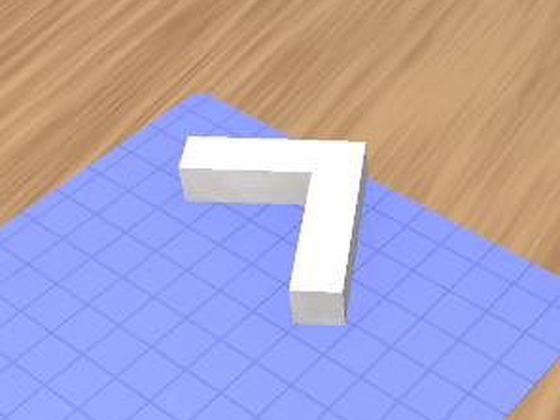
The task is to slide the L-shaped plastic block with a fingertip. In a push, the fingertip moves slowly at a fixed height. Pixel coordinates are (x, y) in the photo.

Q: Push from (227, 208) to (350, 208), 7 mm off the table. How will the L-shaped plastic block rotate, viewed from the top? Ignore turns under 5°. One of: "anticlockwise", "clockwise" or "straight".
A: straight
